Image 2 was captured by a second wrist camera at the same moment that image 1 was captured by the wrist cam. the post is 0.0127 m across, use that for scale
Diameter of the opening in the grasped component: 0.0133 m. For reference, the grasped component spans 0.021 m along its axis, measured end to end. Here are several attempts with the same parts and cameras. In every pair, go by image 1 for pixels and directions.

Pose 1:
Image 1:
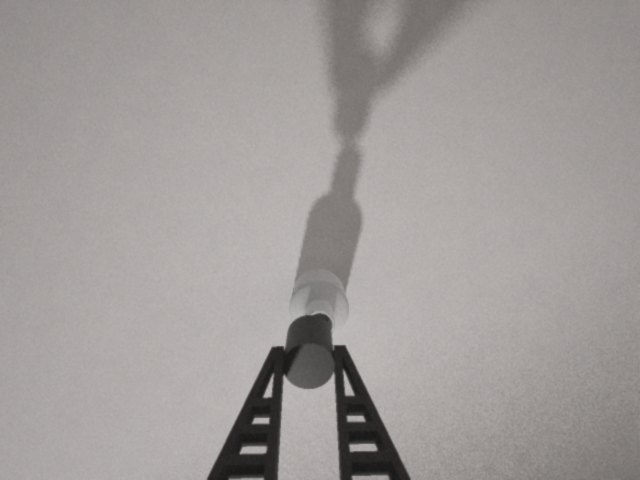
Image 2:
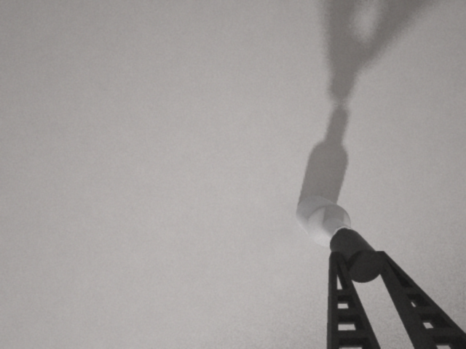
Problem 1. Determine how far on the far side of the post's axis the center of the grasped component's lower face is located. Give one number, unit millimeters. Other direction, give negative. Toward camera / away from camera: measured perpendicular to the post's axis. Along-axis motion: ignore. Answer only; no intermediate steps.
-0.2

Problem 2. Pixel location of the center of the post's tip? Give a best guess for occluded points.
(319, 325)

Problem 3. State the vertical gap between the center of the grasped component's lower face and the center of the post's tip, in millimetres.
11.8 mm

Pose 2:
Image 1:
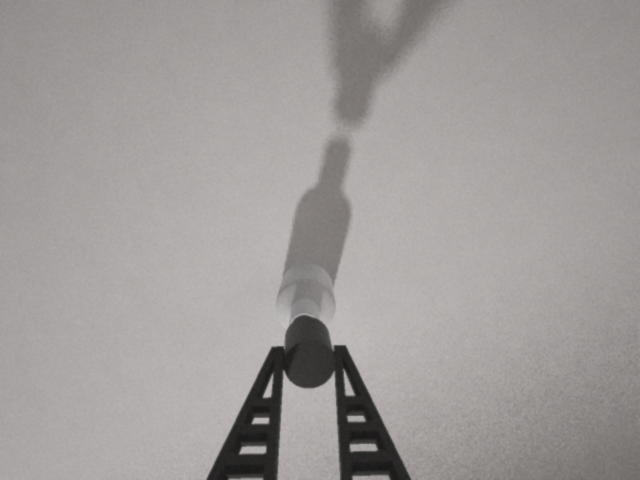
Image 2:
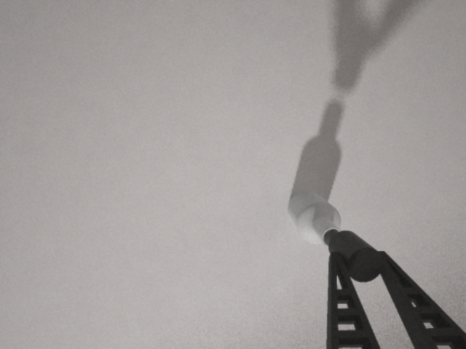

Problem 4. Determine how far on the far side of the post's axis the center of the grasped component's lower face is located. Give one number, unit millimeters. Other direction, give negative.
-0.8

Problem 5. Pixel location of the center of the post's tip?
(304, 327)

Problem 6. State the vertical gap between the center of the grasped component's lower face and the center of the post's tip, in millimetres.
12.0 mm

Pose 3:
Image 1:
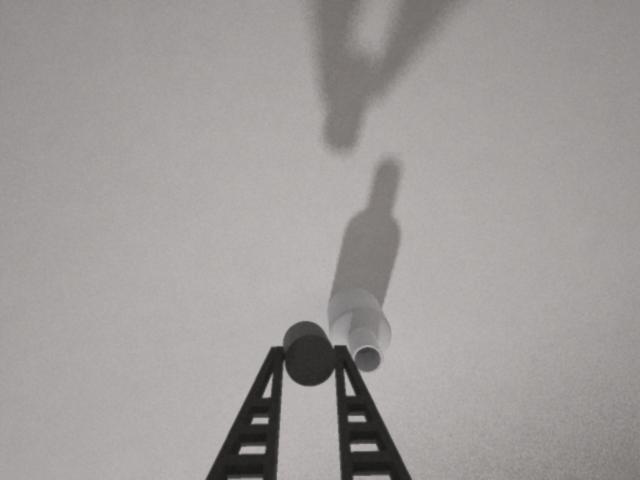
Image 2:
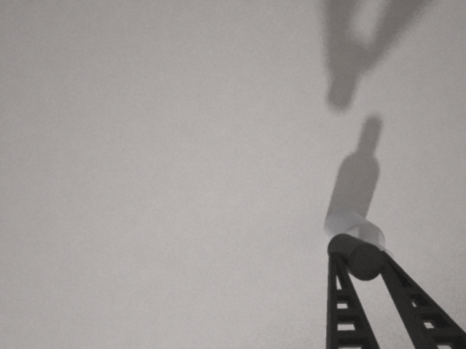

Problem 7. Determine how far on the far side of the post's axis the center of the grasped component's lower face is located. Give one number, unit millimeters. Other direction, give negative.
-12.0

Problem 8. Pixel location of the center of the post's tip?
(367, 359)

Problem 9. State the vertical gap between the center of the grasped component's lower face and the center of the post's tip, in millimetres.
4.0 mm

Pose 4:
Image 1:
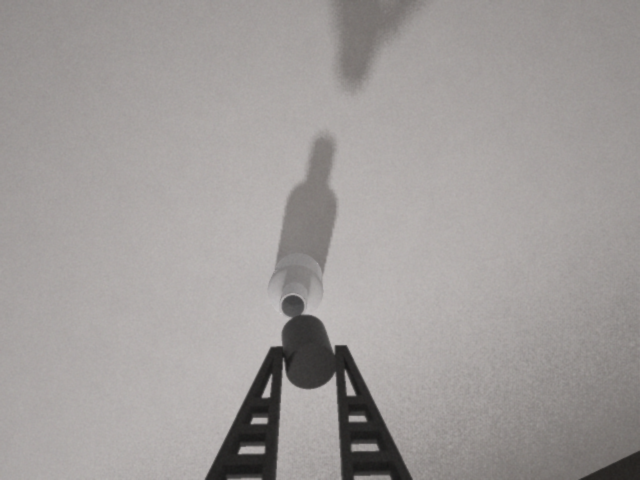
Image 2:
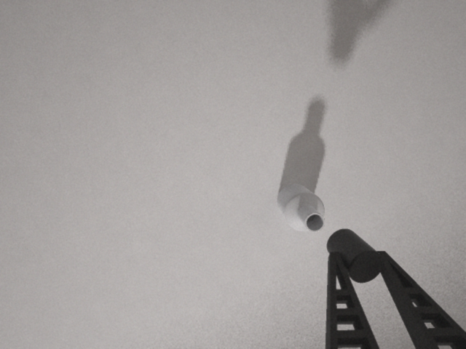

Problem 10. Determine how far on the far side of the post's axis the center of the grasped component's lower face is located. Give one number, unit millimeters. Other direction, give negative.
1.2

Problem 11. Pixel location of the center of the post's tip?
(292, 306)

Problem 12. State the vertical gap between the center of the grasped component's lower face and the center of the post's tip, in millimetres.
27.7 mm

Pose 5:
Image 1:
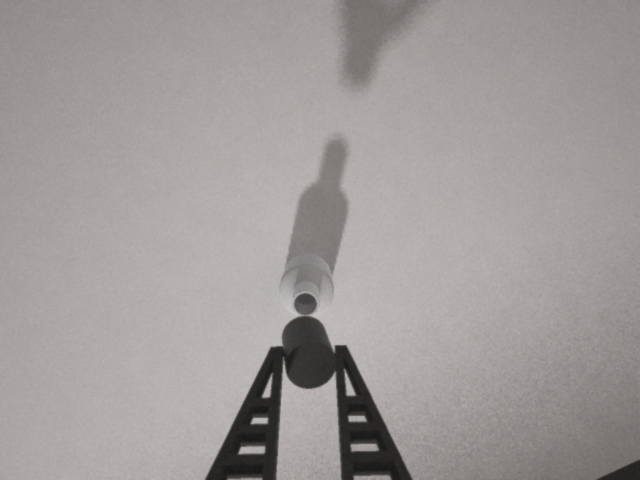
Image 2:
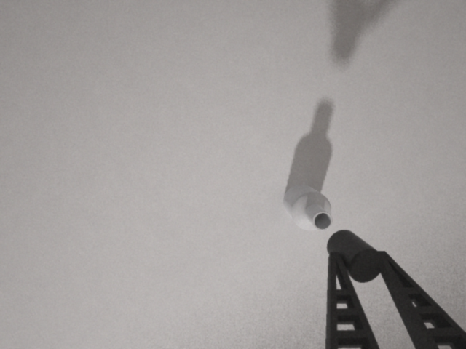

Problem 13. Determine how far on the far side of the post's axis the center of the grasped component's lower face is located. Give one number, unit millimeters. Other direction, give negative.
3.3

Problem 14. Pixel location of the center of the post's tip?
(305, 304)

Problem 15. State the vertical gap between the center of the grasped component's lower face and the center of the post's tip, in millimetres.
29.9 mm

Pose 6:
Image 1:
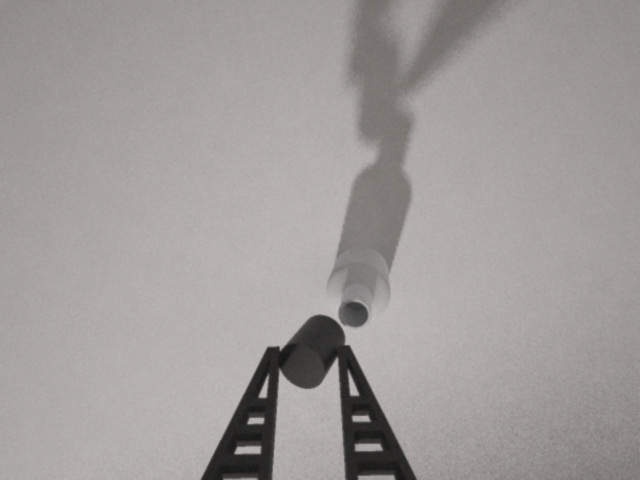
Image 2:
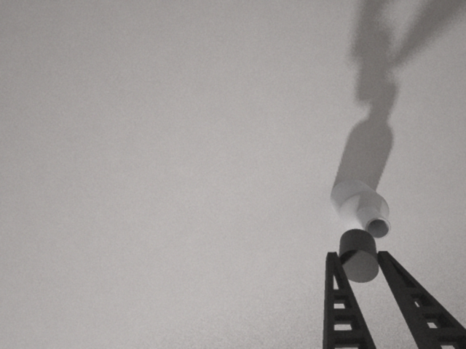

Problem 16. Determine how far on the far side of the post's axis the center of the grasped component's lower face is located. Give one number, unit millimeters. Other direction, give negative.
8.9

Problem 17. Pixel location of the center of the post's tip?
(354, 314)

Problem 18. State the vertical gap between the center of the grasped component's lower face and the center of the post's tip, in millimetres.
4.6 mm
